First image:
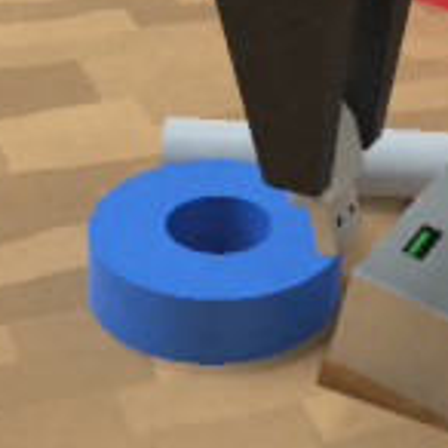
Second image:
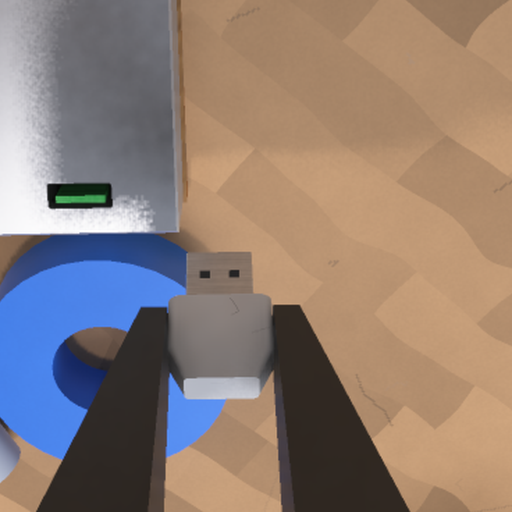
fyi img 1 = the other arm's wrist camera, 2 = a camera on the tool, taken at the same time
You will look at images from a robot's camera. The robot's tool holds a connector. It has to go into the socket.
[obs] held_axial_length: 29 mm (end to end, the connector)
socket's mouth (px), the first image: [422, 242]
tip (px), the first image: [341, 240]
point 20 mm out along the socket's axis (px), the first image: [445, 167]
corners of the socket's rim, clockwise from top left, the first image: [424, 223], [444, 233], [421, 261], [400, 251]
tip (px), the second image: [219, 259]
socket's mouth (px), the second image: [79, 195]
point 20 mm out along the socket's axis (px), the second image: [64, 228]
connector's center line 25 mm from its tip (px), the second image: [221, 368]
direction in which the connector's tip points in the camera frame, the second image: [0.00, -0.76, 0.65]
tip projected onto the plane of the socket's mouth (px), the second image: [219, 239]
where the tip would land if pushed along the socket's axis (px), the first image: [329, 286]
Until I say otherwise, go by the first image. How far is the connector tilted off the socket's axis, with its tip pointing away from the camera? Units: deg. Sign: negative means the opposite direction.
-8
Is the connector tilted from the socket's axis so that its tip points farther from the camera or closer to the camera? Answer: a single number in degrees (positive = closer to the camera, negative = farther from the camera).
8
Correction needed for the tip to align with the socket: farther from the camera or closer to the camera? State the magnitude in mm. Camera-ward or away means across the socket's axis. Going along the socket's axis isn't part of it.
farther, 23.3 mm
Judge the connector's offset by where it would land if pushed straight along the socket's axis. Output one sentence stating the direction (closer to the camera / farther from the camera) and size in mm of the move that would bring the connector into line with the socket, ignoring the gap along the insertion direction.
Move it 23.3 mm farther from the camera.
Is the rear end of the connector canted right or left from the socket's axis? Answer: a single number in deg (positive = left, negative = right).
26
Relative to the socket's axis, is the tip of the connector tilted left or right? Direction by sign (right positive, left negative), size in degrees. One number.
26
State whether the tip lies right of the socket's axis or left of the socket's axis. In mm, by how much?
left, 16.2 mm
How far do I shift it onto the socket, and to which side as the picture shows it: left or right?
16.2 mm to the right
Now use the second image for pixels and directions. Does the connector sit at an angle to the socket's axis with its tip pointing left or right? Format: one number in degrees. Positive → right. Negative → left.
-7
